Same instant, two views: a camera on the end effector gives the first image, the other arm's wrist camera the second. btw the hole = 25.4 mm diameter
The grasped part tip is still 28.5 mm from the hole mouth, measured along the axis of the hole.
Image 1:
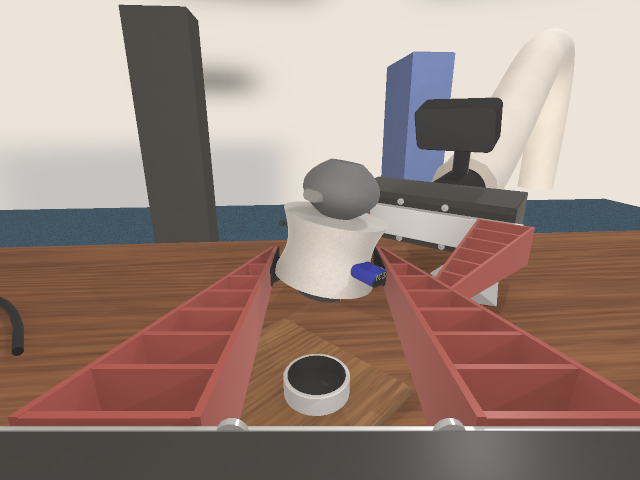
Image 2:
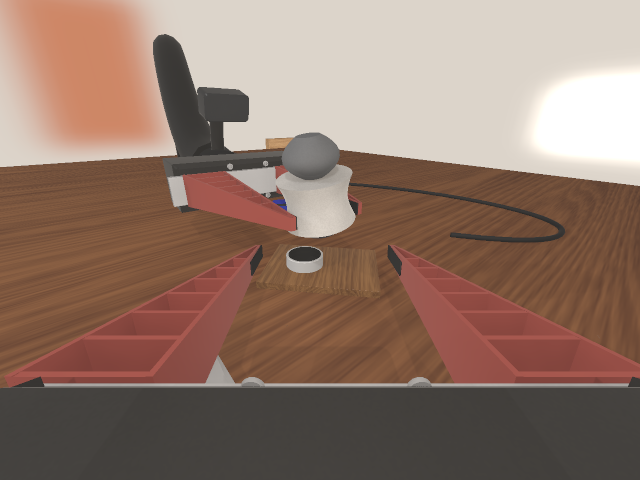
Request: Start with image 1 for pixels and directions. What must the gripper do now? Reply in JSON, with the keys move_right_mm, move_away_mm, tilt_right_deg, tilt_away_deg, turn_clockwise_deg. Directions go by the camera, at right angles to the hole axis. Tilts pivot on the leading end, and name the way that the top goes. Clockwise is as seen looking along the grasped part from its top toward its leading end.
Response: {"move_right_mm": -1.8, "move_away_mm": -23.3, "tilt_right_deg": -11, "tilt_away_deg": -1, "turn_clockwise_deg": 0}
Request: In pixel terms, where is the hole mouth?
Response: (316, 373)
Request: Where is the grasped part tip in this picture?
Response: (320, 290)
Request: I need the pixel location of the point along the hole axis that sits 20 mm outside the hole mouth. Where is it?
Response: (316, 333)
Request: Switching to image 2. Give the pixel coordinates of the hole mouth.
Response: (304, 253)
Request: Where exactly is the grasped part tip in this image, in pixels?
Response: (321, 229)
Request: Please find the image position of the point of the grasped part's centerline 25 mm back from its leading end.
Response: (316, 194)
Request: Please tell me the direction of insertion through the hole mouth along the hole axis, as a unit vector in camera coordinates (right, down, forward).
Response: [-0.01, 0.91, 0.41]
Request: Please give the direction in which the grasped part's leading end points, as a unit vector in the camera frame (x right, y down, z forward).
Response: [0.13, 0.85, 0.52]
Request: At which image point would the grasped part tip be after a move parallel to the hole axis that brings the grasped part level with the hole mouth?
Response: (320, 266)
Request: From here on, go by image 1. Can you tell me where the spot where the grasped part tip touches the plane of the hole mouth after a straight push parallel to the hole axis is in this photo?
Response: (320, 342)
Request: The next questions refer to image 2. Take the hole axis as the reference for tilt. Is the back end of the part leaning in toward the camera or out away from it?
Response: toward
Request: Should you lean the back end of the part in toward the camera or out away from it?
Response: away
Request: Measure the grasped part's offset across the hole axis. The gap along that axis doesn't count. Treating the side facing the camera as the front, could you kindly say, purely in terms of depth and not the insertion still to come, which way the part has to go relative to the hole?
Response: Toward the back
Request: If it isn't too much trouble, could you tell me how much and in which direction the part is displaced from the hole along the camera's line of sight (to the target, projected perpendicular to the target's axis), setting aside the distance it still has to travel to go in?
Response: 20.1 mm toward the camera
